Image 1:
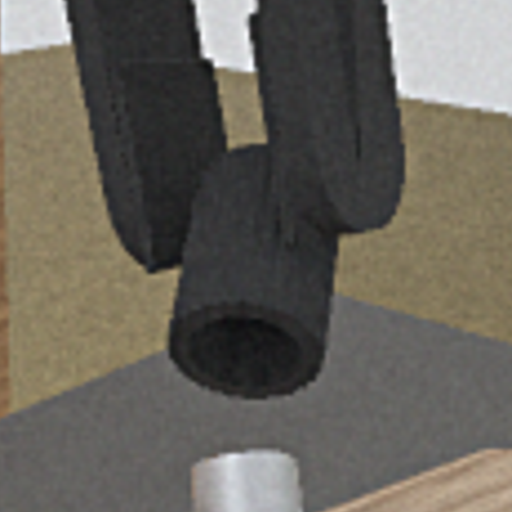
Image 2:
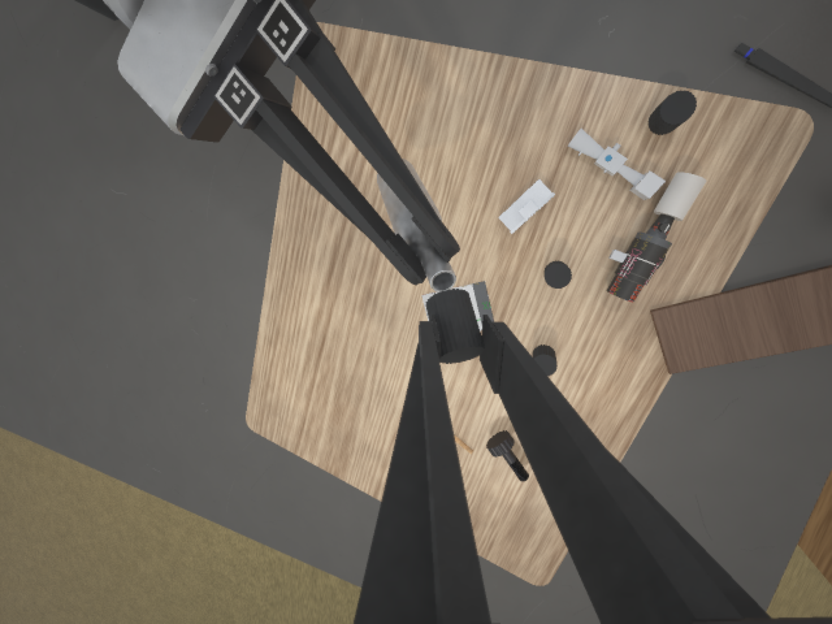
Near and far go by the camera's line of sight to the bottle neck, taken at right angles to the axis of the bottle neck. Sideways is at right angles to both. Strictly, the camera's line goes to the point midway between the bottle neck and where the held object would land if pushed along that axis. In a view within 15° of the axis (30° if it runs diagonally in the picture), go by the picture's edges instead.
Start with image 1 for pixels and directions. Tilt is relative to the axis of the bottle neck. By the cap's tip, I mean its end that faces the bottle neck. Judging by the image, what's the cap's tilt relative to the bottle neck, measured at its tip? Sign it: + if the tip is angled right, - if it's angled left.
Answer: -12°
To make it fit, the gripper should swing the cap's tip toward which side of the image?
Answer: Right
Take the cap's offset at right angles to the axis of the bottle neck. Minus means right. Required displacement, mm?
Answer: 1 mm
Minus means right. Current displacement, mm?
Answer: -1 mm
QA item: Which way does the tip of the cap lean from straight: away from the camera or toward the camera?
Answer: The tip leans 17° toward the camera.
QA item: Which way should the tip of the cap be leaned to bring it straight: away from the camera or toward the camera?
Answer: The tip should be leaned 17° away from the camera.
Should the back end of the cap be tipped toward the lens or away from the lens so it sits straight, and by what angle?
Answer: Toward the lens, 17°
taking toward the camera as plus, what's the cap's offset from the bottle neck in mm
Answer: +2 mm
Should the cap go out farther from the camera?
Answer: Yes
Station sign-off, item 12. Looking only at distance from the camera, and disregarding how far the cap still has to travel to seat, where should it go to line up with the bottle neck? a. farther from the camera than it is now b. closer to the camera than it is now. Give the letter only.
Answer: a
